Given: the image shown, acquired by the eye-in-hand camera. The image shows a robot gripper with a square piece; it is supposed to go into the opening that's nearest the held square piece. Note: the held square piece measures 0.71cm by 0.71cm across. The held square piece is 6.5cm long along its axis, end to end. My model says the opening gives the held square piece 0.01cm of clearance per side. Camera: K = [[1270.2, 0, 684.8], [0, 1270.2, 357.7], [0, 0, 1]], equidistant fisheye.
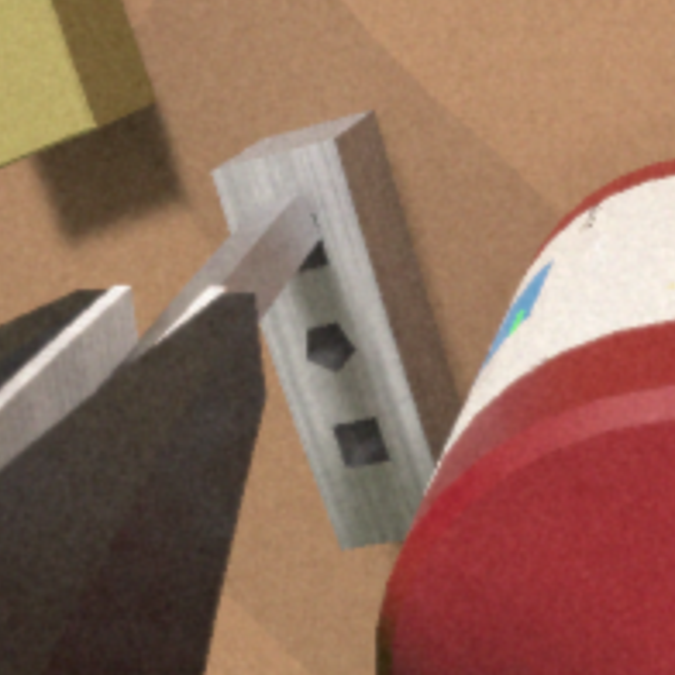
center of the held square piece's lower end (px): (288, 221)
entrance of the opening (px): (296, 246)
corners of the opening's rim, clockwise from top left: (265, 227), (312, 215), (328, 265), (280, 276)
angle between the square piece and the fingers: 2 deg
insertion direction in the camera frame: [0.02, -0.37, 0.93]
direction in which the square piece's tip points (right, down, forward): [-0.02, -0.42, 0.91]
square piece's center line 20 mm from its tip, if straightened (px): (237, 266)
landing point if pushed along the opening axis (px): (291, 219)
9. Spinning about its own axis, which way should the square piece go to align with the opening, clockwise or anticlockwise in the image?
It should go clockwise.
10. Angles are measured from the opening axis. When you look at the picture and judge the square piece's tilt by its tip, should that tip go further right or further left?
The tip should go further right.
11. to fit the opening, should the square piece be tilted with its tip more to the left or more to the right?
right
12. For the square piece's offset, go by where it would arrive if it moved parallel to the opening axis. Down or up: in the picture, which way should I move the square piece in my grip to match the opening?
down
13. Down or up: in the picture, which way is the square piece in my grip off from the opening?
up
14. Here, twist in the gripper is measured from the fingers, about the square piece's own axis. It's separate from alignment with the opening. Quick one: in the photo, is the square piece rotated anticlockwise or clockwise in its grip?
It's rotated anticlockwise in its grip.
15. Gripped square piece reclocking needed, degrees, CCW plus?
-20°
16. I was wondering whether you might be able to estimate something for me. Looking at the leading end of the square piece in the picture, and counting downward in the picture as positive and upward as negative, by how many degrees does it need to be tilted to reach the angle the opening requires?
+3°
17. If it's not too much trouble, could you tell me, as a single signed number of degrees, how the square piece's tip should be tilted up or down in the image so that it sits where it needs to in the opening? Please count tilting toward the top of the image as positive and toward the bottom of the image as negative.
-3°
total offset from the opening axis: 4 mm
